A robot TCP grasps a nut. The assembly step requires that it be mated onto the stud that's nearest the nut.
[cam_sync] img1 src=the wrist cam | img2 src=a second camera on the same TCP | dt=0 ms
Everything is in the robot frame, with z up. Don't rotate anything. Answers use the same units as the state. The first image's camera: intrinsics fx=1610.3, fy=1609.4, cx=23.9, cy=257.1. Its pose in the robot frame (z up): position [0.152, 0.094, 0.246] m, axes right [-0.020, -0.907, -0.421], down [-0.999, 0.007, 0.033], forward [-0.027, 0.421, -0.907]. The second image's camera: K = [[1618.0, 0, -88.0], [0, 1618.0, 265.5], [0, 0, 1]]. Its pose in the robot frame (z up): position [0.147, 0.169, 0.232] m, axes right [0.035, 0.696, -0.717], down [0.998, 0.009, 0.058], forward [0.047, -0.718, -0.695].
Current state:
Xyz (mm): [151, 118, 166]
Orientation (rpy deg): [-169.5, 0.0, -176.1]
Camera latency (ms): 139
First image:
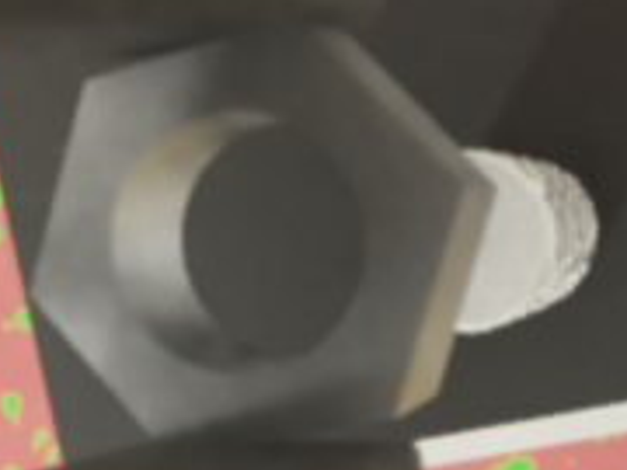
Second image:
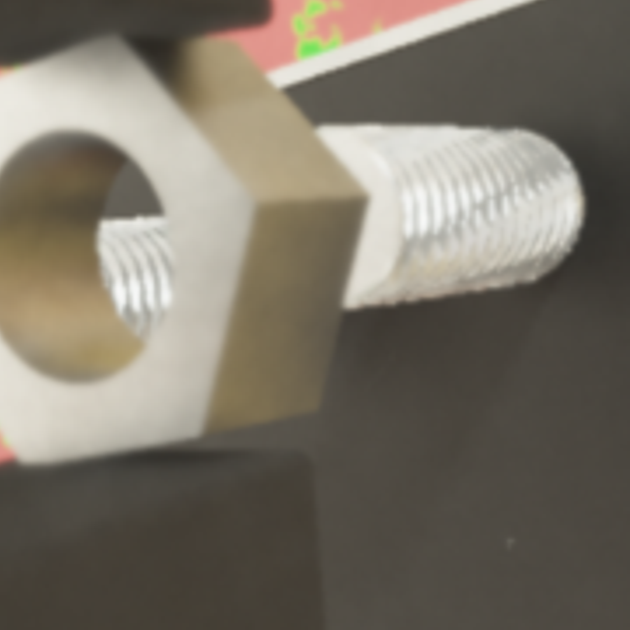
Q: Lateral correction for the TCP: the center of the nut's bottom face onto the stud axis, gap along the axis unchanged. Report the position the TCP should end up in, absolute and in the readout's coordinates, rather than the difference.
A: [150, 113, 166]
